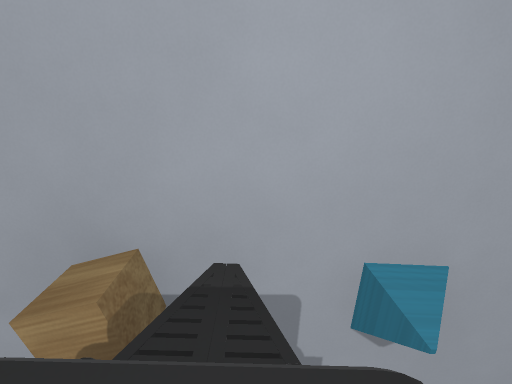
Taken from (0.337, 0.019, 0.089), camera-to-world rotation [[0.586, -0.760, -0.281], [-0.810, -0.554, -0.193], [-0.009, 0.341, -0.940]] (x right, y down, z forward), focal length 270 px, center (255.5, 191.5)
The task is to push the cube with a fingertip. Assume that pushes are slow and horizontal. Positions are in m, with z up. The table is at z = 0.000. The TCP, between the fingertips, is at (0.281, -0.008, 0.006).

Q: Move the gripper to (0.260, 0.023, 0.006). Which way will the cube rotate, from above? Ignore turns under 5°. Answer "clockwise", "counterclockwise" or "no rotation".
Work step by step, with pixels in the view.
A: The push goes from (226, 271) to (126, 268).
In the view, it goes mostly left.
The center of mass is at (101, 313). Projected to the push's height, it's at (112, 297).
The push's line passes above the center of mass.
Pushing left, above the center of mass, turns it counterclockwise.
Answer: counterclockwise

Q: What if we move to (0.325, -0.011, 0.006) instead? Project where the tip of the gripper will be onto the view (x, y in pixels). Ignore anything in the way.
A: (309, 182)

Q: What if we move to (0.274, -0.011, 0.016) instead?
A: (219, 306)

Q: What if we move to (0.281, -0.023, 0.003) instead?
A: (259, 285)

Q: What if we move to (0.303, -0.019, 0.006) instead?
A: (287, 244)
